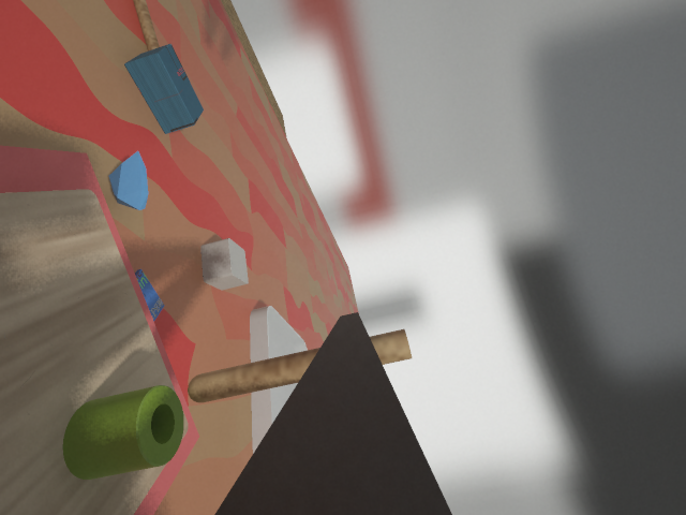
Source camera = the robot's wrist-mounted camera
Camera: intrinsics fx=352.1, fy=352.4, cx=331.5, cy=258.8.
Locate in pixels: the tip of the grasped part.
(190, 390)

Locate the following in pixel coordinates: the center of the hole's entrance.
(163, 423)

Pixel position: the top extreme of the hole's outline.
(162, 403)

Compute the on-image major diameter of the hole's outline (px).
40 px

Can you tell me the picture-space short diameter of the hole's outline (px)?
23 px

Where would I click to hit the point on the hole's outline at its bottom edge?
(164, 443)

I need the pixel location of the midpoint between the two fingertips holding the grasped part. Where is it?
(358, 344)

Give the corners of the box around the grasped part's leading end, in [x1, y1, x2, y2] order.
[186, 384, 193, 397]

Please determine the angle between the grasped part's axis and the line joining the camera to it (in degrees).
59 degrees

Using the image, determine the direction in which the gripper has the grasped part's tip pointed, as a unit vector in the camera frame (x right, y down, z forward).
[-0.96, 0.24, 0.11]

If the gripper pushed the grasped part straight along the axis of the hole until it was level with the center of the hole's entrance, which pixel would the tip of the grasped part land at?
(174, 394)

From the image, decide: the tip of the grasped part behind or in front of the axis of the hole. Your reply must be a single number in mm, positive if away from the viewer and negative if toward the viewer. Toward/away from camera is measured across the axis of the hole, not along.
5.6

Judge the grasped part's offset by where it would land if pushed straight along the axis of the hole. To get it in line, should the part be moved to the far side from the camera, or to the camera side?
To the camera side, 5.6 mm.

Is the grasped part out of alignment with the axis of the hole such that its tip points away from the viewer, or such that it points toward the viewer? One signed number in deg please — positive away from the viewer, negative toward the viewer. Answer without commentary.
0
